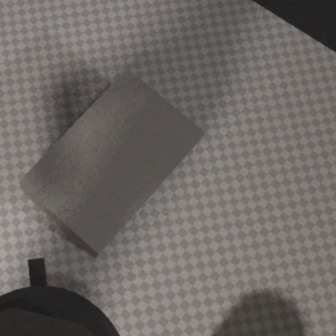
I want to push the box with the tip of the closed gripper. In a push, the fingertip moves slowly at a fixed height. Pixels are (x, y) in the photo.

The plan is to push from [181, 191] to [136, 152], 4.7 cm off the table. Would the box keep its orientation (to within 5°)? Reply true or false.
false
